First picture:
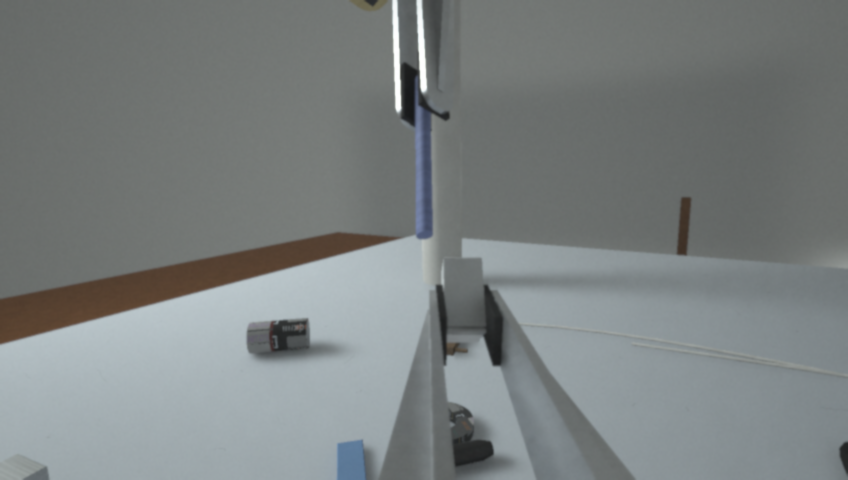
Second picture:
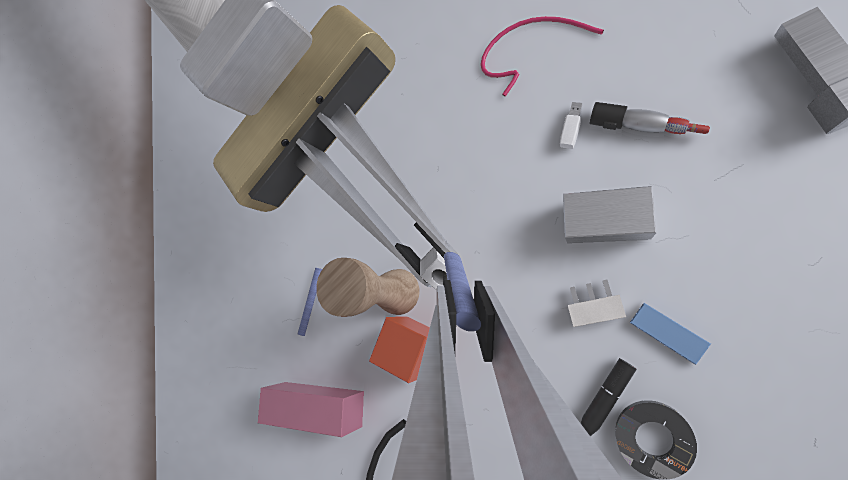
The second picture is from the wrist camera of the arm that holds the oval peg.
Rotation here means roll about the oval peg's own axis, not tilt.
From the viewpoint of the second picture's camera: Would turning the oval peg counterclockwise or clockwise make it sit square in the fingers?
counterclockwise
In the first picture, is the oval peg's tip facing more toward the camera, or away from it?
toward
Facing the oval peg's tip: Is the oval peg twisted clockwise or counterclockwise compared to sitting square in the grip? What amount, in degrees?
counterclockwise, 24 degrees
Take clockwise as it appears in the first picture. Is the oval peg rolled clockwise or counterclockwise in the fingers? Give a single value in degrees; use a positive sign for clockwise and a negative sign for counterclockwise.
-24
